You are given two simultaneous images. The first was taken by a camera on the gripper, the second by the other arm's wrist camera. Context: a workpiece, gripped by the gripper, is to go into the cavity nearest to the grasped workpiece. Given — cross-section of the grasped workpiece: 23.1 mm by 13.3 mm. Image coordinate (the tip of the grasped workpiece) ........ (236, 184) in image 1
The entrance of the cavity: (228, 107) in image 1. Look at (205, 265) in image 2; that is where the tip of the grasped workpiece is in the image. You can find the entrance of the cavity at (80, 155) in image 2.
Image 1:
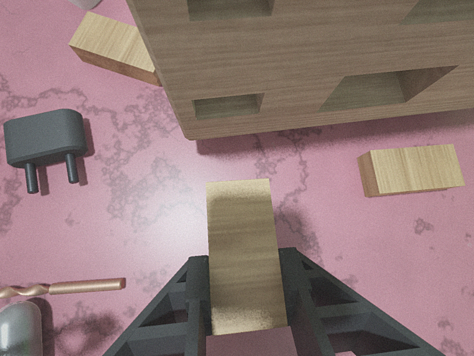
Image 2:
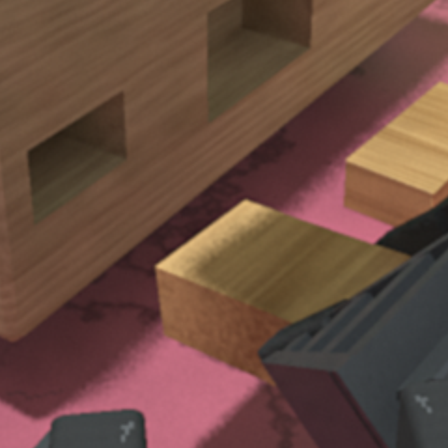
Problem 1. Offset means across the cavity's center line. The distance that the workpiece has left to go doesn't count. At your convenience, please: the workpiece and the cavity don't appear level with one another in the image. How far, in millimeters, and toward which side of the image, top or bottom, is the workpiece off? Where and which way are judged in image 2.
Toward the bottom, 9 mm

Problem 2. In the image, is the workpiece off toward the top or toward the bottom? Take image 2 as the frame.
Bottom

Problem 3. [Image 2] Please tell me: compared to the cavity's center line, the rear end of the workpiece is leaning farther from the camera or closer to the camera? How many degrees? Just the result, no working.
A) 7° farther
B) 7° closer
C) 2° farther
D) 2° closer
B

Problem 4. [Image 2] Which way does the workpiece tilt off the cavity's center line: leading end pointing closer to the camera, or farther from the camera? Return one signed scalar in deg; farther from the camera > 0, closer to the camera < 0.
7

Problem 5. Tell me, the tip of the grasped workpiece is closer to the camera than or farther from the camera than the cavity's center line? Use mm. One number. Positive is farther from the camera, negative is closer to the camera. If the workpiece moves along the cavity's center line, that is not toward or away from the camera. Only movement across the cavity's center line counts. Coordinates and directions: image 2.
8

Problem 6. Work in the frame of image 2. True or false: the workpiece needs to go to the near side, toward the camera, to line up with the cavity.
True

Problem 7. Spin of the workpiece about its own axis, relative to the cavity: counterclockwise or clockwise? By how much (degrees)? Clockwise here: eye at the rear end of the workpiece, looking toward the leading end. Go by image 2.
1° clockwise

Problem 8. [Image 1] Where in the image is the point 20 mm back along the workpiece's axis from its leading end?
(241, 237)

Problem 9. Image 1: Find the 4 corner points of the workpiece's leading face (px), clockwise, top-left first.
(205, 181), (268, 177), (263, 187), (207, 191)

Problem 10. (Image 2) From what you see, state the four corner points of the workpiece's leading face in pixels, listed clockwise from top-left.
(154, 266), (244, 199), (249, 264), (162, 334)

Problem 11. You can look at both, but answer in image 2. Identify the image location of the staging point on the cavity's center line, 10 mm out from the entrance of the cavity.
(125, 173)

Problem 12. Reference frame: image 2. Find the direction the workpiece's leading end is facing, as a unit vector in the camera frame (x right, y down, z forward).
[-0.80, -0.19, 0.57]

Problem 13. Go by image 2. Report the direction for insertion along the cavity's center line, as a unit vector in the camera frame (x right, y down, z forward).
[-0.84, -0.26, 0.47]

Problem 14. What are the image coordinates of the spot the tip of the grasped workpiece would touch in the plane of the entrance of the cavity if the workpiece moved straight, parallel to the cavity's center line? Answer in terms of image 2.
(83, 213)

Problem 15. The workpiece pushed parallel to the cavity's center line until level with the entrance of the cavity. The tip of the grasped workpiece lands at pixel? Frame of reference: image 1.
(227, 122)
